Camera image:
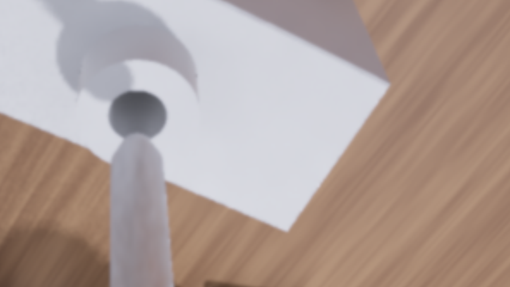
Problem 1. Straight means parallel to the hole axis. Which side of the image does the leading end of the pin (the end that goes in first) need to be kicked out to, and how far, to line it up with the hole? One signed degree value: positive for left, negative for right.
-2°
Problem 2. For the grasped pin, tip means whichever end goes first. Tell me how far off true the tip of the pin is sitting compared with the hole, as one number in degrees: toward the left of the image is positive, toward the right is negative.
2°
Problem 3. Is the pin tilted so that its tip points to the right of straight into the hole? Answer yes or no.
no
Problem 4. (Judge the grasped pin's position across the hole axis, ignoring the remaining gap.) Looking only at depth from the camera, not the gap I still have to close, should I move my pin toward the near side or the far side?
Toward the far side.
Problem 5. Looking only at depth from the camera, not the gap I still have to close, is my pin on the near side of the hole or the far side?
It's on the near side.
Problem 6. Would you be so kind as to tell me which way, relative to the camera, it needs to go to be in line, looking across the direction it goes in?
Away from the camera
